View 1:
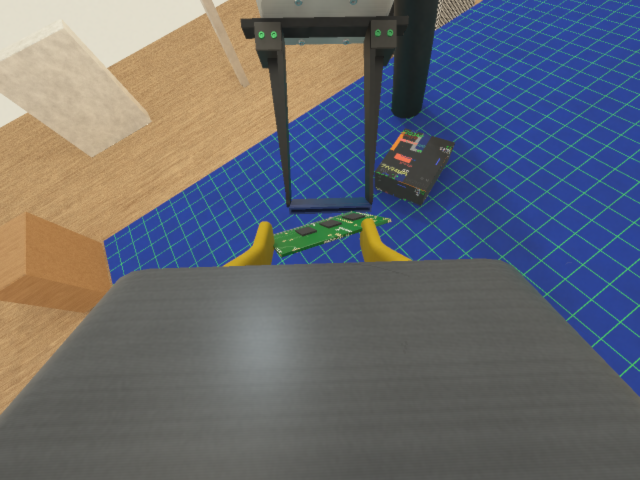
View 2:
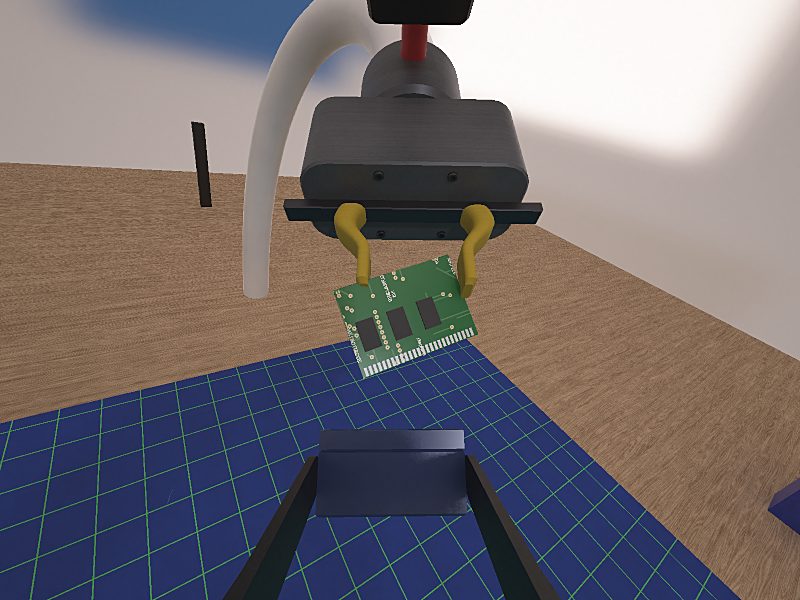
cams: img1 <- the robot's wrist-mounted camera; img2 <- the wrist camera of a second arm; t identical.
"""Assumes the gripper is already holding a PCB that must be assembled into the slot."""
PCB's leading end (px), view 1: [311, 224]
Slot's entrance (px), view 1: [330, 209]
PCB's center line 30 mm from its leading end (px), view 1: [332, 233]
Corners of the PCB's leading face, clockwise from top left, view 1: [266, 236], [350, 211], [351, 213], [267, 238]
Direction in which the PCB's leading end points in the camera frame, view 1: [-0.36, -0.20, 0.91]
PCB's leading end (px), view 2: [423, 355]
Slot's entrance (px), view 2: [391, 429]
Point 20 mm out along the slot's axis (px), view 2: [392, 379]
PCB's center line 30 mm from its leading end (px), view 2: [399, 290]
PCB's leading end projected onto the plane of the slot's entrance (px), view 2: [424, 429]
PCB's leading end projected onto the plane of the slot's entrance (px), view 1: [311, 211]
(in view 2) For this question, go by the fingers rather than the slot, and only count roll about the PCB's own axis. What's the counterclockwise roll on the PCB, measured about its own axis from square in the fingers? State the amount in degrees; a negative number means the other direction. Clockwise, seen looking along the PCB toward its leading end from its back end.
11.2
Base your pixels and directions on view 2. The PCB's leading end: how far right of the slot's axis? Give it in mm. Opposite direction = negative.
13.3
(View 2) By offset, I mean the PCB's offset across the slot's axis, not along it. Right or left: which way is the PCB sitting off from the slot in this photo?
right
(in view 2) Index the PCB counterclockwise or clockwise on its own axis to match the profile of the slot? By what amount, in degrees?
Clockwise, 9.7 degrees
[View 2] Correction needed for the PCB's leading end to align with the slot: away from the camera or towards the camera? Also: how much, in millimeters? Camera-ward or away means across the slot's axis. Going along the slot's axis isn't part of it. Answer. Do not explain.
Towards, 1.4 mm
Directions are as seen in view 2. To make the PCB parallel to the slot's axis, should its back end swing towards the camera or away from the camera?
Away
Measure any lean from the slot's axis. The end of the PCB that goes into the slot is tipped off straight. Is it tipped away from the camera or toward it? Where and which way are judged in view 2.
away
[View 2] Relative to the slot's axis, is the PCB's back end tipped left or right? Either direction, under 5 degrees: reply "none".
Left
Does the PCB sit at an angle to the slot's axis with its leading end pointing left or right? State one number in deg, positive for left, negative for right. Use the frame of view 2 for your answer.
-19.4
